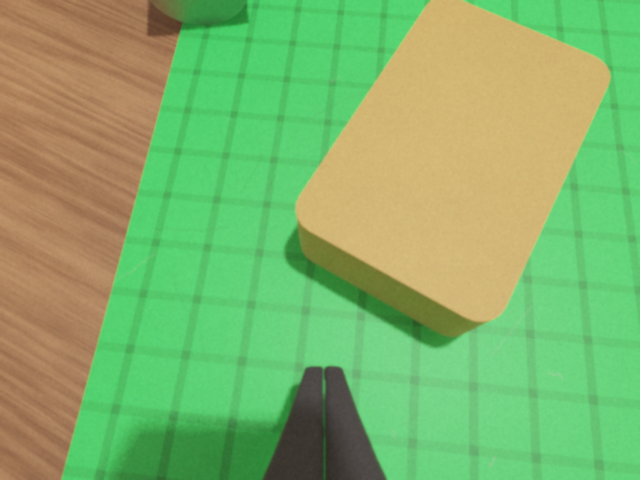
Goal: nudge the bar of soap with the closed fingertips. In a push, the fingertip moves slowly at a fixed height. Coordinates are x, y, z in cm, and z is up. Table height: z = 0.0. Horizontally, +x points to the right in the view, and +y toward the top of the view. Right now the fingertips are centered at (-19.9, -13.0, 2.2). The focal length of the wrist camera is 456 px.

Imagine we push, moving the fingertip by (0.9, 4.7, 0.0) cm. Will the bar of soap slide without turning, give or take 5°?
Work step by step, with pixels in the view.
The push goes from (323, 377) to (354, 202).
In the view, it goes mostly up.
The center of mass is at (448, 160). Projected to the push's height, it's at (456, 146).
The push's line passes left of the center of mass.
Pushing up, left of the center of mass, turns it clockwise.
Answer: No.

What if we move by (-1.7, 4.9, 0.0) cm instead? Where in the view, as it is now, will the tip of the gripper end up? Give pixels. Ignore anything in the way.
(262, 196)

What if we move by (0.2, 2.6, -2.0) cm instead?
(328, 291)
